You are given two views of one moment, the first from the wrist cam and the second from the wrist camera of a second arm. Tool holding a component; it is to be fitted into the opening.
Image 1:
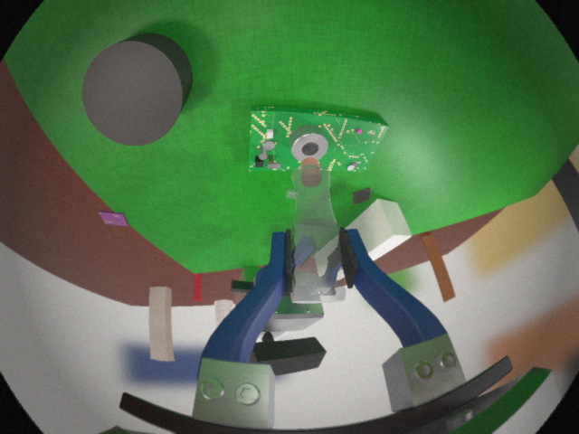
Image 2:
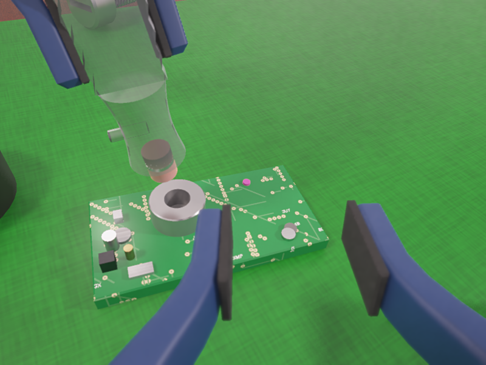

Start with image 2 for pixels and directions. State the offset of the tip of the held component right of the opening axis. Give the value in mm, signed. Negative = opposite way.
-4.0
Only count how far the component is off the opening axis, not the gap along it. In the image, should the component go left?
No
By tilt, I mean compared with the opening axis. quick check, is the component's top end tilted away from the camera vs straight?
no
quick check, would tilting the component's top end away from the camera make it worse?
no
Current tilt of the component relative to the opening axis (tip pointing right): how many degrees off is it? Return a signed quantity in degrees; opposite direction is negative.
9
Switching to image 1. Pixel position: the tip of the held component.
(310, 163)
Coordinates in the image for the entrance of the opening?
(310, 149)
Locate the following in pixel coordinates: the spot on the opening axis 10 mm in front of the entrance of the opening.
(314, 159)
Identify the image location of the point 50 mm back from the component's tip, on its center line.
(316, 248)
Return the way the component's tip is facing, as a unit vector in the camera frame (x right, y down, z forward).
[0.00, -0.86, 0.51]
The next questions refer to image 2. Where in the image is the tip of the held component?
(164, 172)
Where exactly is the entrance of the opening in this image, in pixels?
(177, 198)
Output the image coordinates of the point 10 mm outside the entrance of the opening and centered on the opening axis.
(175, 181)
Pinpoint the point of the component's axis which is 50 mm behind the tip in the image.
(120, 52)
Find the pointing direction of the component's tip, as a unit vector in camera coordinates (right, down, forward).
[0.07, 0.64, 0.76]
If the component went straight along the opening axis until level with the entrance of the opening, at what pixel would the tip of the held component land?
(167, 198)
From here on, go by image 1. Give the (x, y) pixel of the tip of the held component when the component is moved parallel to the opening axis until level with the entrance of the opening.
(304, 147)
